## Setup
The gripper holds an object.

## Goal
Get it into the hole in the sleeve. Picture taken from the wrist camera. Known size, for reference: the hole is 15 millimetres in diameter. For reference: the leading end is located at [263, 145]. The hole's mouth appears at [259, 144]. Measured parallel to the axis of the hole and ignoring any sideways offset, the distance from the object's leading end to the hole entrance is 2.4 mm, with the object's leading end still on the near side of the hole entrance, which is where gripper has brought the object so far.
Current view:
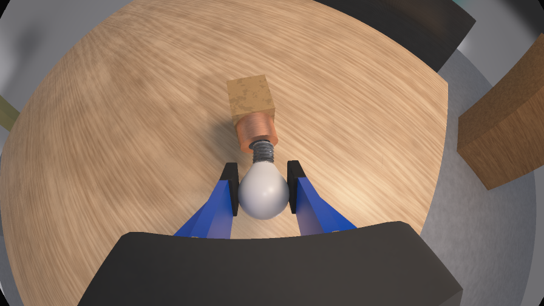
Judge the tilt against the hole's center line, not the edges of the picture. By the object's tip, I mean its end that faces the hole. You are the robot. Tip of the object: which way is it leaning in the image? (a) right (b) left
a
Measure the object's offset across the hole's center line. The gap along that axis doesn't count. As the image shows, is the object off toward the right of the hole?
Yes
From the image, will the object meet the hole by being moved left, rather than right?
Yes
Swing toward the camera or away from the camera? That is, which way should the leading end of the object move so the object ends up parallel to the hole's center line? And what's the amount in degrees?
Toward, 1°
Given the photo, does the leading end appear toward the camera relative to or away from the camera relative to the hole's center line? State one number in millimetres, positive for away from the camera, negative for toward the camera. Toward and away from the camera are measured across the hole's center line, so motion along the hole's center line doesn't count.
-2.6
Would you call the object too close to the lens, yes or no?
Yes
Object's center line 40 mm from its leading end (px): [263, 207]
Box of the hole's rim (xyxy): [248, 139, 270, 149]
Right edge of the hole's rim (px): [270, 142]
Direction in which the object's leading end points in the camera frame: [-0.02, -0.92, 0.39]
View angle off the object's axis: 65°
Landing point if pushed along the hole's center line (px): [262, 142]
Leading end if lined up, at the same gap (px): [260, 148]
